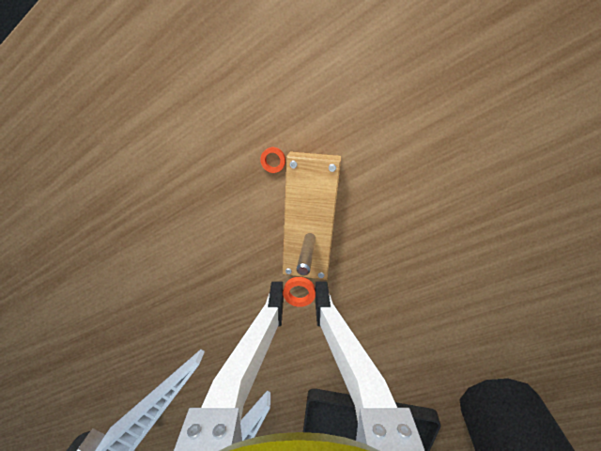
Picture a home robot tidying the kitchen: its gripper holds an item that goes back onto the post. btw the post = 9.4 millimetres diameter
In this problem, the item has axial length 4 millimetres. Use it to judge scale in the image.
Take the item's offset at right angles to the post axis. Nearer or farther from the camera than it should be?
farther
